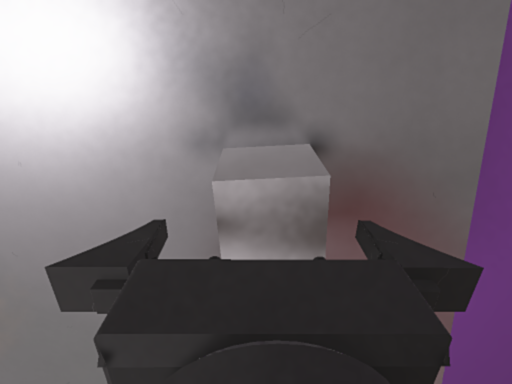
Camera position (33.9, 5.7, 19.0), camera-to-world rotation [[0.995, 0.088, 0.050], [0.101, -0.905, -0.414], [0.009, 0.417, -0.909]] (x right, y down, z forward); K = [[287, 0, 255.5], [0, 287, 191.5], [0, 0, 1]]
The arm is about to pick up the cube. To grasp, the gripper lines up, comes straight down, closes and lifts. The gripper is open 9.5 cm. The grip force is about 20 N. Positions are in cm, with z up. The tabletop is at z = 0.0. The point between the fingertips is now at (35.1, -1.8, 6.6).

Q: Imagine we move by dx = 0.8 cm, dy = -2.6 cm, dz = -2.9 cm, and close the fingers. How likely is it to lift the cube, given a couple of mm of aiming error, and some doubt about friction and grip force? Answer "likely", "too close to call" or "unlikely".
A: likely
